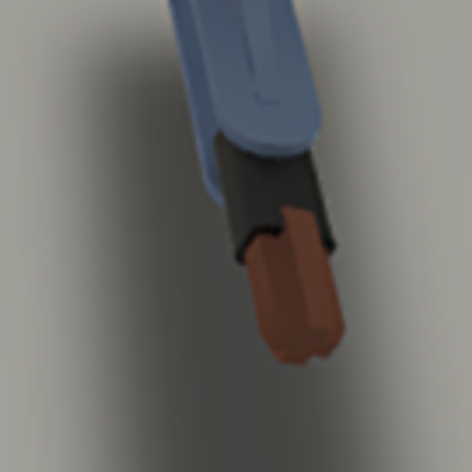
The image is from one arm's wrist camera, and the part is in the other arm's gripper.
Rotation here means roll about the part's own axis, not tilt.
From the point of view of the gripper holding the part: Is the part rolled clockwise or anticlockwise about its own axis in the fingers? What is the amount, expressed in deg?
anticlockwise, 16°
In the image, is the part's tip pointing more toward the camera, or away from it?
toward
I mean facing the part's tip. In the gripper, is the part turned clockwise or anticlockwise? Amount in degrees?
clockwise, 16°
